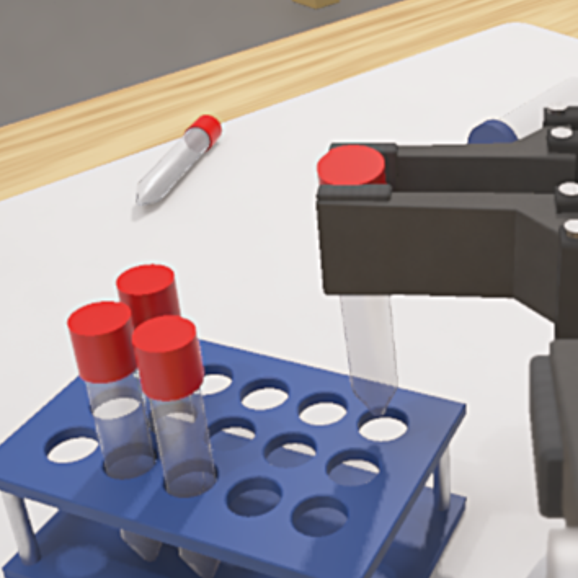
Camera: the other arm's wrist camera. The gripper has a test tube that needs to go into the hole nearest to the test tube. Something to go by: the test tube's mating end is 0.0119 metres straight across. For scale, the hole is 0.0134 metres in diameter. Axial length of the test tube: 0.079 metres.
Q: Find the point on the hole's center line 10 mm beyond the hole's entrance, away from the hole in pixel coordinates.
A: (381, 393)
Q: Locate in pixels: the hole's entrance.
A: (382, 422)
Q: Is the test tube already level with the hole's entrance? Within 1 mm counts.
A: No
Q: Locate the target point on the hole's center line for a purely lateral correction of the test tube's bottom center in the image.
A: (381, 401)
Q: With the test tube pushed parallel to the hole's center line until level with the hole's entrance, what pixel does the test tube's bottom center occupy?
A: (379, 433)
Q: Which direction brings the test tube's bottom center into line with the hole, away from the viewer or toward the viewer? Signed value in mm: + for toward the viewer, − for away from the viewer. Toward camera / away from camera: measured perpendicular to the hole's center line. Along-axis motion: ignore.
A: -4.2
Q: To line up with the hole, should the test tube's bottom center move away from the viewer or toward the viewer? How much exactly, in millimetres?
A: Away, 4.2 mm
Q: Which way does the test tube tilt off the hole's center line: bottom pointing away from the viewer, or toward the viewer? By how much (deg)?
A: Away, 10 deg
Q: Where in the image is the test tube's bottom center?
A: (378, 411)
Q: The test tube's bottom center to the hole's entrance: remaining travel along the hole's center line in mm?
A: 7.2 mm
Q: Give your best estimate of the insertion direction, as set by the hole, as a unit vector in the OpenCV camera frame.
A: [-0.01, 0.86, 0.52]
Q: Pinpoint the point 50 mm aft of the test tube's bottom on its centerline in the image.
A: (361, 268)
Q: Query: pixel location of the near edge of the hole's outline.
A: (383, 439)
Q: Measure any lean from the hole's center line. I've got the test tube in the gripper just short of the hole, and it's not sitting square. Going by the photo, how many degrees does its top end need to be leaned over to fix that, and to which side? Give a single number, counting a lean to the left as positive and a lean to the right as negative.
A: -2°
